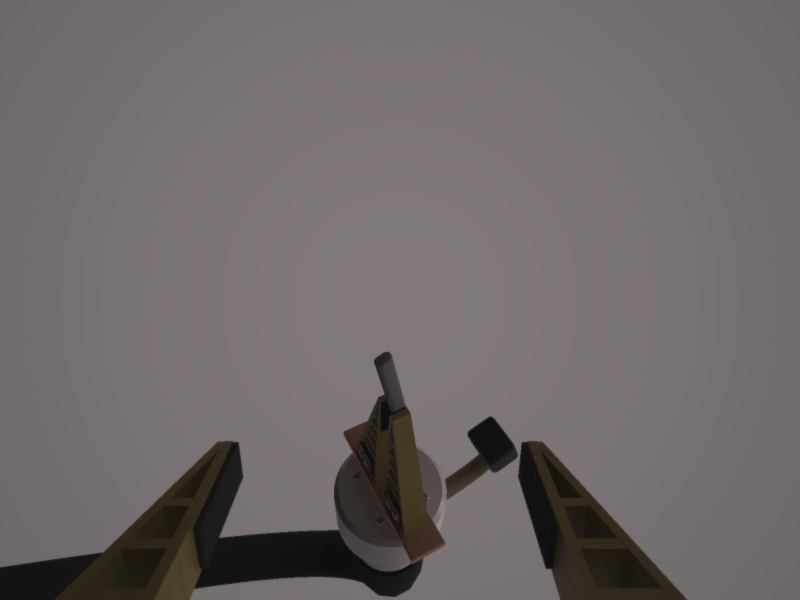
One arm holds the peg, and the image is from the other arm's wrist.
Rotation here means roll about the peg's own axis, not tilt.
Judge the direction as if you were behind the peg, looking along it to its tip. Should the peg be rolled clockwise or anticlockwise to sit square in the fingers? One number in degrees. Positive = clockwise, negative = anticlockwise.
-8
